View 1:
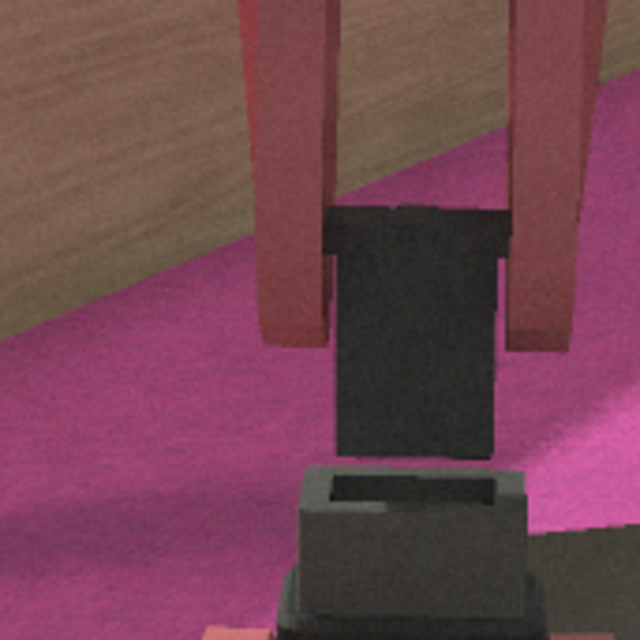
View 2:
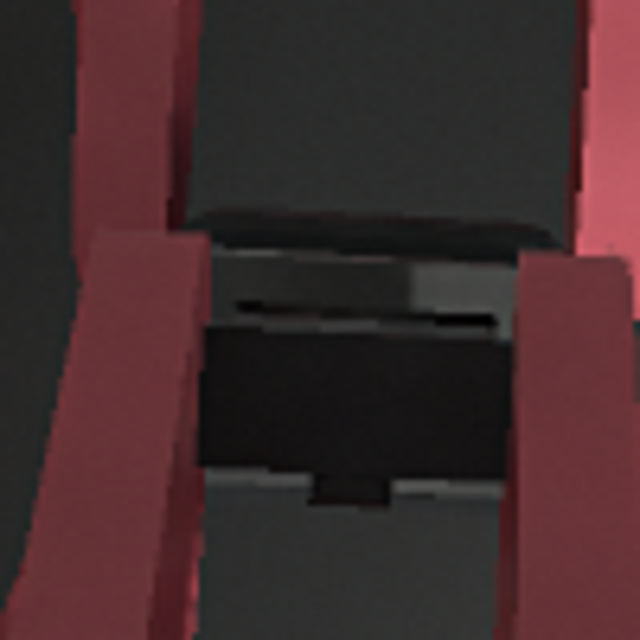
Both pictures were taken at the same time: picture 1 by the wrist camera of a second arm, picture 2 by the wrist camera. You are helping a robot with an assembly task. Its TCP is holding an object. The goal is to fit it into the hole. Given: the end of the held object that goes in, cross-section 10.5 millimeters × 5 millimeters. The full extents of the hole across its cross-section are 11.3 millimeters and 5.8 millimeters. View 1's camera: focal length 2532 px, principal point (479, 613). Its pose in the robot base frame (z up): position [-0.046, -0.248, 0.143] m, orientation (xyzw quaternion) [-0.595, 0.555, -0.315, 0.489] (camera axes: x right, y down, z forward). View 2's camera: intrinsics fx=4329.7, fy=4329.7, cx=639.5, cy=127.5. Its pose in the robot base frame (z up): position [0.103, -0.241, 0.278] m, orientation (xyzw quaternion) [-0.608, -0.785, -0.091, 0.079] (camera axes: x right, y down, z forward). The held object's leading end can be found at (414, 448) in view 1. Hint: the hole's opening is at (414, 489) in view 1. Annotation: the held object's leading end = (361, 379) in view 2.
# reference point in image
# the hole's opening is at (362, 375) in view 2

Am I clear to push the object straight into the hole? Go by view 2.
Yes. It's lined up and straight, so push it straight in.
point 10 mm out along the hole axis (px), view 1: (416, 346)
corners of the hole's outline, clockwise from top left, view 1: (332, 474), (496, 477), (497, 504), (328, 501)
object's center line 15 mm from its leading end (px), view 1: (417, 229)
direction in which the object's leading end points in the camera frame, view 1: [-0.02, 0.93, 0.36]
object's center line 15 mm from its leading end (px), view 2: (355, 403)
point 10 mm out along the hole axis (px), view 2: (358, 390)
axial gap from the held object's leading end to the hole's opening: 2.9 mm
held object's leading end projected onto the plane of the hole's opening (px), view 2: (362, 375)
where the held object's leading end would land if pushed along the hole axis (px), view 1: (414, 489)

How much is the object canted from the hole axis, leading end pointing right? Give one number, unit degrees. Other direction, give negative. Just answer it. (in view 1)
0
